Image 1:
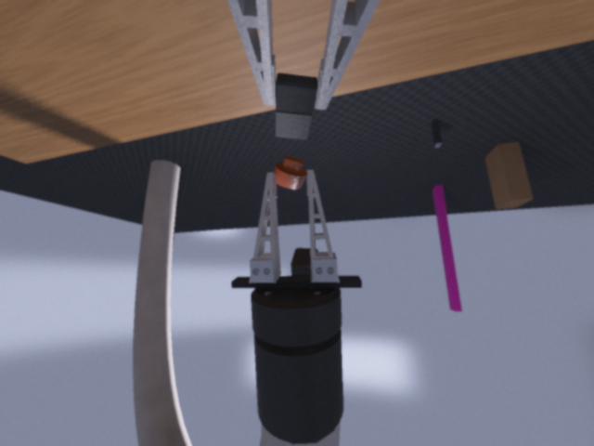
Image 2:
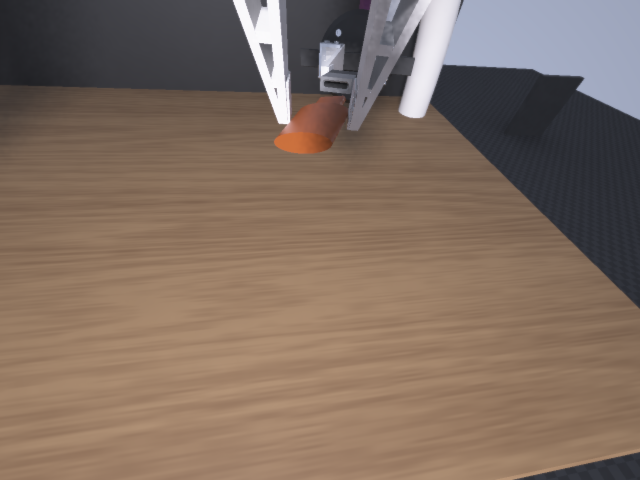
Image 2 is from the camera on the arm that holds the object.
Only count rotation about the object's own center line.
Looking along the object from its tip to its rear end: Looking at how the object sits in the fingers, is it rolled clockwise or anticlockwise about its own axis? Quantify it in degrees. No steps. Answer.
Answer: Clockwise, 14.2°

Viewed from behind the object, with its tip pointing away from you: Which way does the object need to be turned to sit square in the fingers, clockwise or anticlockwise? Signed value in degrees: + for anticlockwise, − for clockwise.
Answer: -14.2

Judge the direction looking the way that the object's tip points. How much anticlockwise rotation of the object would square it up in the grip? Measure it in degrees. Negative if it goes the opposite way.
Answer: -14.2

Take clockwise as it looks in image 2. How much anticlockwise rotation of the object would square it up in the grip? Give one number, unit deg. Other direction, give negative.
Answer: -14.2
